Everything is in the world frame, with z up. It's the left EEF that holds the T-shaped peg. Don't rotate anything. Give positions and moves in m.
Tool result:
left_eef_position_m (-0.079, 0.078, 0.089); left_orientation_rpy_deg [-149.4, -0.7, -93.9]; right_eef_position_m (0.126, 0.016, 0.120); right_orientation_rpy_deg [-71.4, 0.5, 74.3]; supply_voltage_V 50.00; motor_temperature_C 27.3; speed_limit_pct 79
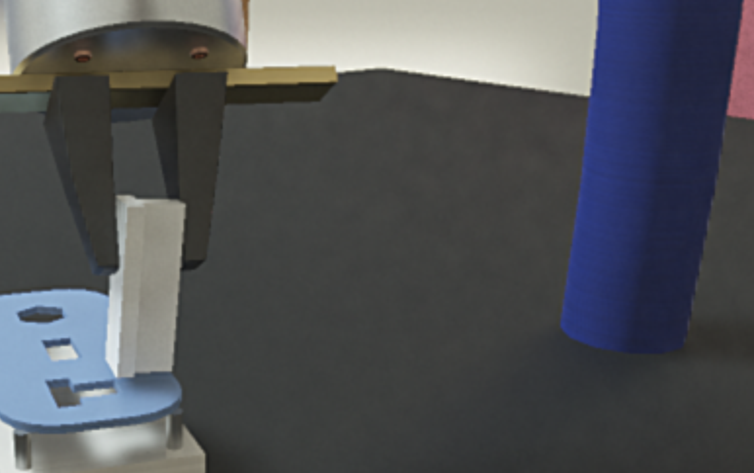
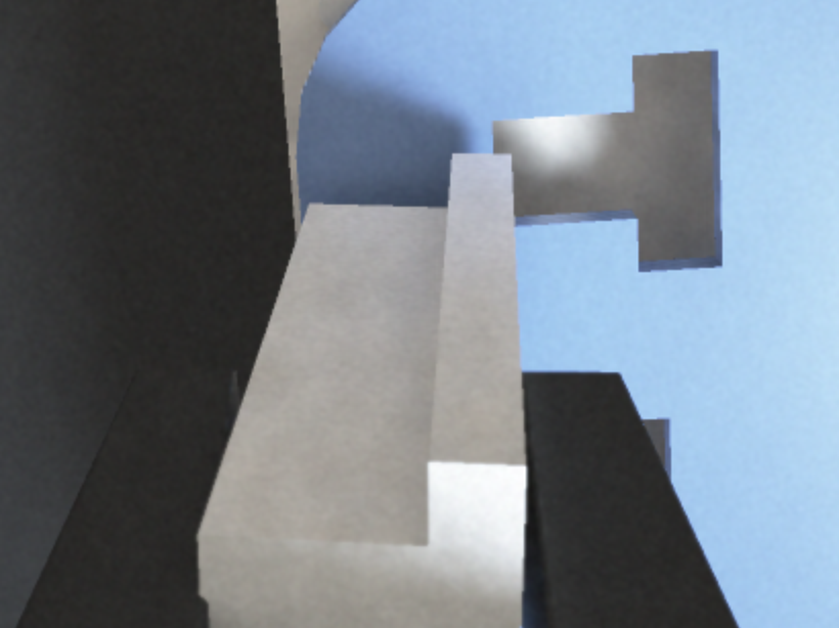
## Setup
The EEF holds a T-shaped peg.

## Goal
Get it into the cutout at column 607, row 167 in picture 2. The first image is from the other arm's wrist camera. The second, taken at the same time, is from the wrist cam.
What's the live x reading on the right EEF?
0.126 m
